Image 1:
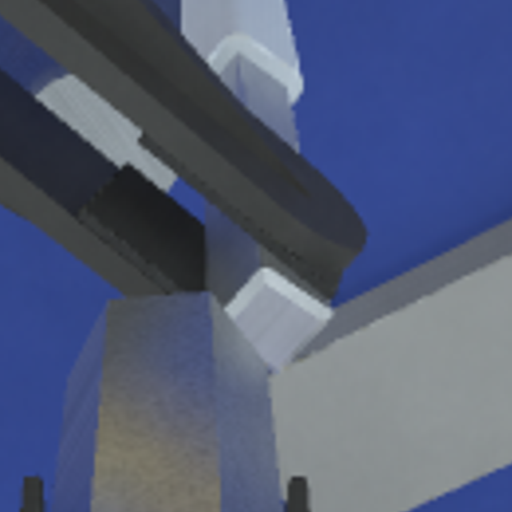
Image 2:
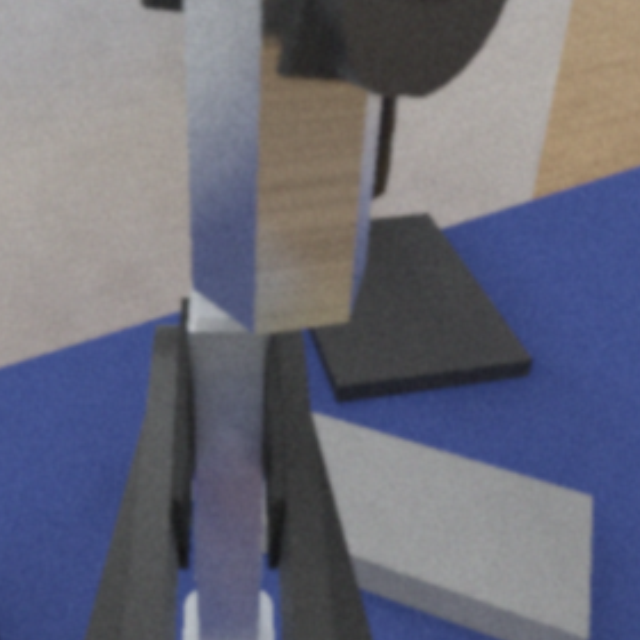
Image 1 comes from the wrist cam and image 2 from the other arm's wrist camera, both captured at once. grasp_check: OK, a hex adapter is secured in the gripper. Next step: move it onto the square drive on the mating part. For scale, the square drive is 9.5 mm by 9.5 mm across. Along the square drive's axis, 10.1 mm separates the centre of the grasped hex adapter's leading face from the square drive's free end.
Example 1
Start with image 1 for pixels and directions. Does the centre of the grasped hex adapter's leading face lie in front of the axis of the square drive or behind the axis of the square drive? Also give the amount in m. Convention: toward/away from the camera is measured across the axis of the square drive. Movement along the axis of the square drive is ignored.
0.0019 m in front
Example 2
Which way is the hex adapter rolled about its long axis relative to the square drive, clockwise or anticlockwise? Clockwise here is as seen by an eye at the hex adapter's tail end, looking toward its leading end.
Anticlockwise
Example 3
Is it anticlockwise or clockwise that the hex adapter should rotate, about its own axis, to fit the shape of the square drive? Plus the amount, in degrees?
11.9 degrees clockwise
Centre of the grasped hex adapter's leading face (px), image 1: (166, 369)
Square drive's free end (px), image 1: (271, 326)
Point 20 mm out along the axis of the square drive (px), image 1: (285, 439)
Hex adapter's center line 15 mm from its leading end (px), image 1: (166, 461)
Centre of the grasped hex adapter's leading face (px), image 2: (280, 279)
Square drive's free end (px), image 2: (228, 298)
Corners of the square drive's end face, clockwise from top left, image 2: (197, 278), (259, 278), (261, 319), (195, 319)
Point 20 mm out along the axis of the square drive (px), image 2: (228, 156)
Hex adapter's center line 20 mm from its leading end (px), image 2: (286, 112)
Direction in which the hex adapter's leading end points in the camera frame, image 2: [0.00, 0.88, 0.47]
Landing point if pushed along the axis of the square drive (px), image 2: (277, 351)
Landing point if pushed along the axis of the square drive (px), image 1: (167, 316)
